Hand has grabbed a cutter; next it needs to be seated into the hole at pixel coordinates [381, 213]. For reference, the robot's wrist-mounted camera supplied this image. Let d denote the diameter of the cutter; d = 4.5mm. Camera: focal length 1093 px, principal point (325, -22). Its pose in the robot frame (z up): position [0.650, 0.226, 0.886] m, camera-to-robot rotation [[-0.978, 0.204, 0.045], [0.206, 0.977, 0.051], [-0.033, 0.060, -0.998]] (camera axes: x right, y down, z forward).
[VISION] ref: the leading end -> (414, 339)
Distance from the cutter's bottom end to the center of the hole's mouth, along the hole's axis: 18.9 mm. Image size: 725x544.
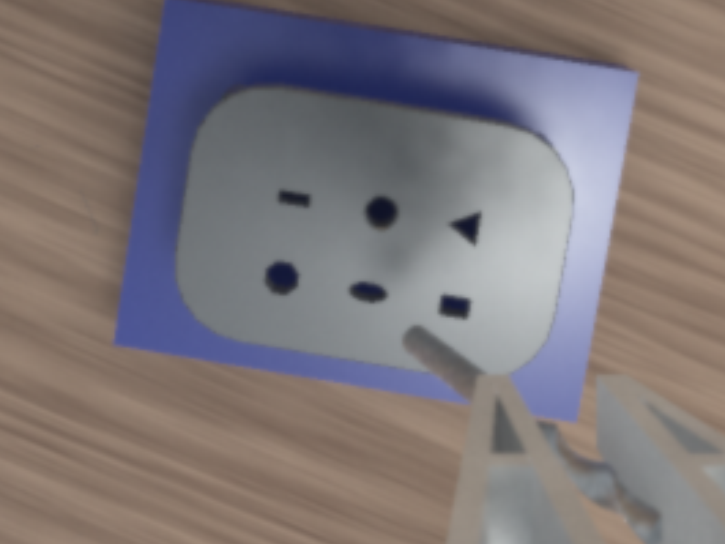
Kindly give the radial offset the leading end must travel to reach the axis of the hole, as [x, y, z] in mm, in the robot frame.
[1.8, -14.9, 0.0]

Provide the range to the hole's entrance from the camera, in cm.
18.9 cm

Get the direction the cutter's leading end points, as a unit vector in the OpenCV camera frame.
[-0.34, -0.02, 0.94]

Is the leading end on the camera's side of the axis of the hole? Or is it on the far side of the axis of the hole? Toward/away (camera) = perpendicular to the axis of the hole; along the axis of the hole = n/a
Far side

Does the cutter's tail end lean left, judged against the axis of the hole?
No

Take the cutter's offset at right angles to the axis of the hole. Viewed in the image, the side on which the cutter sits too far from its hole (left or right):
Right

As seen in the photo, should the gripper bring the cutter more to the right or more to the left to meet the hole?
It should bring it more to the left.

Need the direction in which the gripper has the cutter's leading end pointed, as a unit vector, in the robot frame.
[0.38, -0.04, -0.93]

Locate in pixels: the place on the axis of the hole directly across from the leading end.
(383, 247)

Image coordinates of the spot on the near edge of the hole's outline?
(379, 198)

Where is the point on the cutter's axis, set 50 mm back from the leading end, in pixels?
(607, 487)

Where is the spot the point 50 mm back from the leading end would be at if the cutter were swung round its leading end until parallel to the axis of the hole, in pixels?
(437, 521)

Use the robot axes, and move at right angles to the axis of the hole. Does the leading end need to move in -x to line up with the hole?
No

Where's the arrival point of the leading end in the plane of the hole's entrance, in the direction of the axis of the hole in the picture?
(409, 295)

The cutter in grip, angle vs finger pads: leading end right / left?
Left

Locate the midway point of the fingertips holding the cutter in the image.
(552, 410)

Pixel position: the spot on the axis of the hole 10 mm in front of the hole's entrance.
(382, 230)
